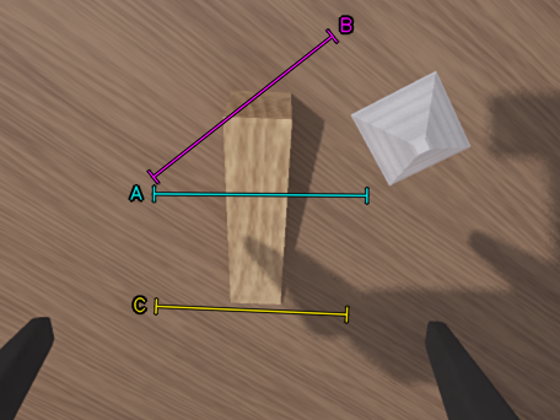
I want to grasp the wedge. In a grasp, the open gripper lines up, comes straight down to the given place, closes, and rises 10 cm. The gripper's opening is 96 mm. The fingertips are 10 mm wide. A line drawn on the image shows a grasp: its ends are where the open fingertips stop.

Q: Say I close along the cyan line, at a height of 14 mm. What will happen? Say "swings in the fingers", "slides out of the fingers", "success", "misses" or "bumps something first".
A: success
